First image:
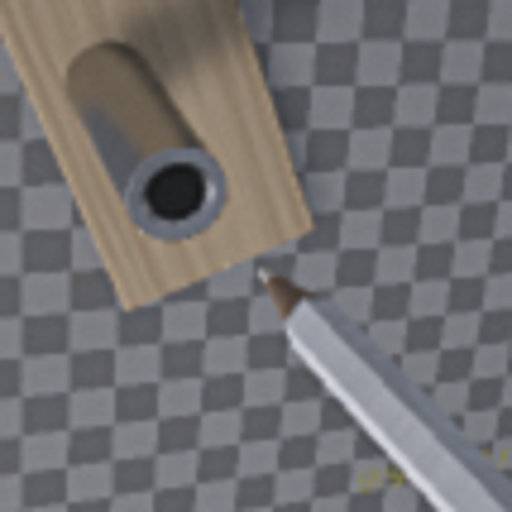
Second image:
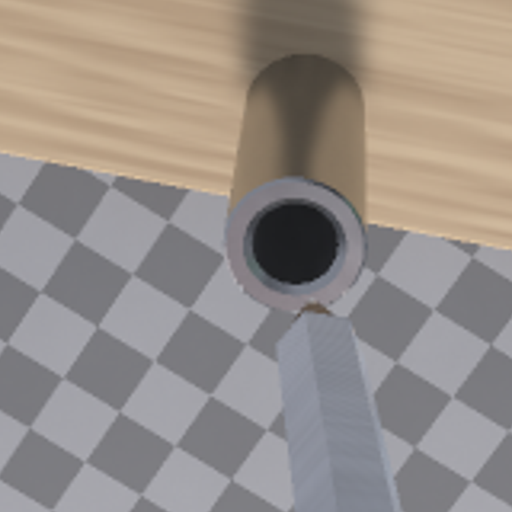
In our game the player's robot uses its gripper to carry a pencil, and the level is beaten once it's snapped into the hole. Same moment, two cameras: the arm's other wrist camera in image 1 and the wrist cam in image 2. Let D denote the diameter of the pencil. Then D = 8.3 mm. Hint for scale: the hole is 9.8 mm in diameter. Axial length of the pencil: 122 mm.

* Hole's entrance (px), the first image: x=178, y=196
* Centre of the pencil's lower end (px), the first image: x=261, y=269
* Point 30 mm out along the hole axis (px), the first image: x=232, y=283
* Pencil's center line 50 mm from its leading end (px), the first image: x=439, y=458
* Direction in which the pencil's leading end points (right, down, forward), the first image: [-0.53, -0.44, 0.73]
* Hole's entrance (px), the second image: x=294, y=247
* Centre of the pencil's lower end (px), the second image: x=311, y=302
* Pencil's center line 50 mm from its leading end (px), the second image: x=344, y=484
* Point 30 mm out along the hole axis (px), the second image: x=287, y=354
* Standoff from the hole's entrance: 27.4 mm
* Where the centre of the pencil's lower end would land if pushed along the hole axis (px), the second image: x=315, y=209
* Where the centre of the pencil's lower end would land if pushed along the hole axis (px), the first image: x=210, y=191
